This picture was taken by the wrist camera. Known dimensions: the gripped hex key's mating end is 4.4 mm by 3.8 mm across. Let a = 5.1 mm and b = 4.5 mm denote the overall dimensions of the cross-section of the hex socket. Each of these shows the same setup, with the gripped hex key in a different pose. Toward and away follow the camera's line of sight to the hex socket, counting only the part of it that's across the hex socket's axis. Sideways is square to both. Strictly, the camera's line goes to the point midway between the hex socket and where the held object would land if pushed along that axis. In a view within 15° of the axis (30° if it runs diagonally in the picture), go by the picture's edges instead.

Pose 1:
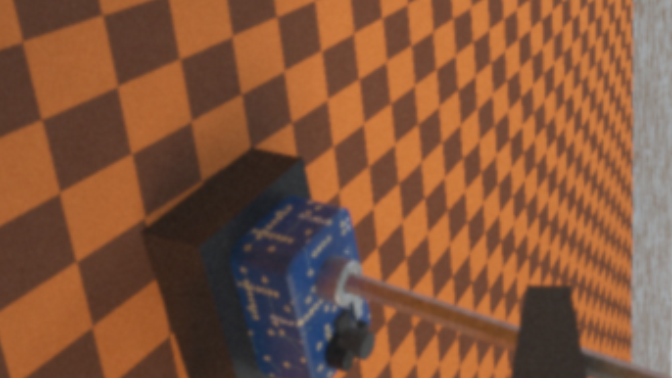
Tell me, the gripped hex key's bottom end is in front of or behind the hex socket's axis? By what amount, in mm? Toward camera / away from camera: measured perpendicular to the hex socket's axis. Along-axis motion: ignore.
In front, 3.3 mm
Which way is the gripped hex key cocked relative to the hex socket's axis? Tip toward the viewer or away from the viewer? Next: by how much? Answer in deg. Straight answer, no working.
Away, 12°

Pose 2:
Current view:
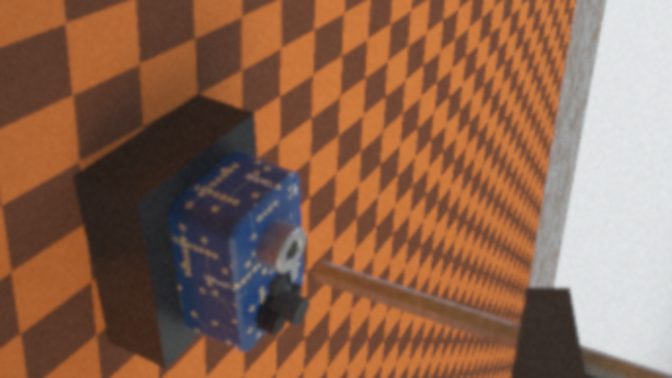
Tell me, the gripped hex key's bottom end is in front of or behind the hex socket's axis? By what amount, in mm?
In front, 6.7 mm
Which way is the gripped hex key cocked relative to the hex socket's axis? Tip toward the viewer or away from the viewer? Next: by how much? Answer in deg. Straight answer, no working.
Away, 7°
